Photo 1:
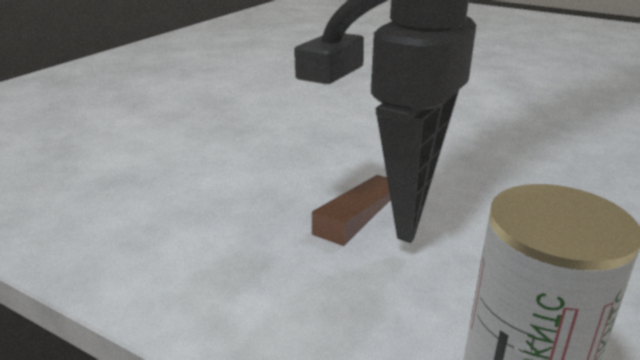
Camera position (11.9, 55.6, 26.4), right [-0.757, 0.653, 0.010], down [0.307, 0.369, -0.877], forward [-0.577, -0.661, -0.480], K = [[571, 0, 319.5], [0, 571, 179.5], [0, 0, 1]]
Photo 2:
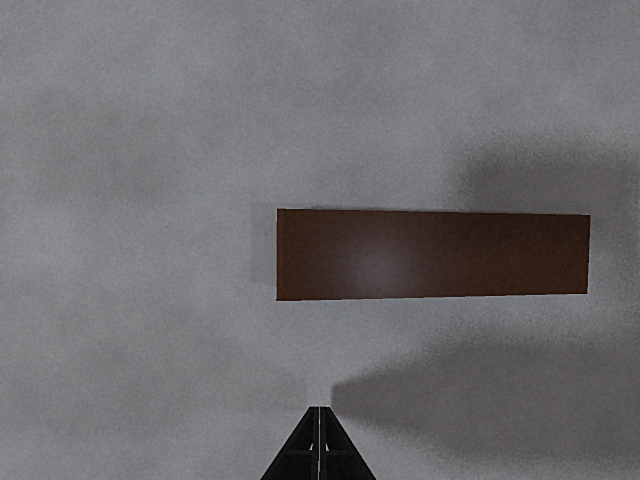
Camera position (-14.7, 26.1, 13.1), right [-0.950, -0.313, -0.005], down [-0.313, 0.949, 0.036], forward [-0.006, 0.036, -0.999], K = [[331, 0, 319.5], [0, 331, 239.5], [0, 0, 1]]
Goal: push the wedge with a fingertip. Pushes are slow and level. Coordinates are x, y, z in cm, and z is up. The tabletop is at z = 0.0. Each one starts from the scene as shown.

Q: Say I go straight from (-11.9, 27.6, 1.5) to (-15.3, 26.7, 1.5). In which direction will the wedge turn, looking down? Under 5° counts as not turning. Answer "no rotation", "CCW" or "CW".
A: no rotation

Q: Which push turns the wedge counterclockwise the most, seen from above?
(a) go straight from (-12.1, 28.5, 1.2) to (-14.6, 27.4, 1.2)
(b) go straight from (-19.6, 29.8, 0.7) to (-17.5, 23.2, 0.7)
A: (b)

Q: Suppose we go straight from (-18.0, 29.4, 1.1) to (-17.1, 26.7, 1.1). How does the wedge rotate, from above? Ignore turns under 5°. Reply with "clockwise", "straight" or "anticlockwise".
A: clockwise

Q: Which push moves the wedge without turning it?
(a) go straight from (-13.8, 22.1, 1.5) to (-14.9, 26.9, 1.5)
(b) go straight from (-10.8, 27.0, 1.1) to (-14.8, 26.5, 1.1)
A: (b)

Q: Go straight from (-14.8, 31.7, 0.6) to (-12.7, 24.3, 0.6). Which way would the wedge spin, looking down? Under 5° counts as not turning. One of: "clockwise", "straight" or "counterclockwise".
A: clockwise

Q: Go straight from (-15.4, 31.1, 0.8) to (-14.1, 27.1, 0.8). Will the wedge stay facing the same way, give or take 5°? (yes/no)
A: no

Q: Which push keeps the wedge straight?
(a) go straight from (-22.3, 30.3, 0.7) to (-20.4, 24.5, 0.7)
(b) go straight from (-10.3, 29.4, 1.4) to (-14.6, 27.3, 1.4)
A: (b)
